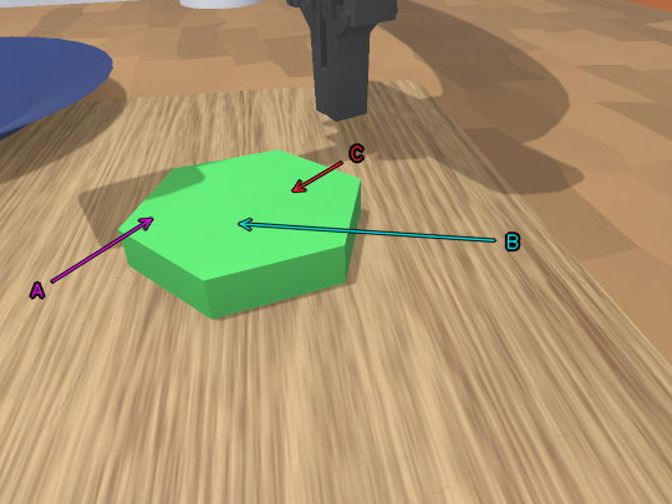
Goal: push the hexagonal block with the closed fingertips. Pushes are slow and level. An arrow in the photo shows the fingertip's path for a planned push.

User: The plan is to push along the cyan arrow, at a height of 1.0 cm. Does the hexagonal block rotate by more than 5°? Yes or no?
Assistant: Yes
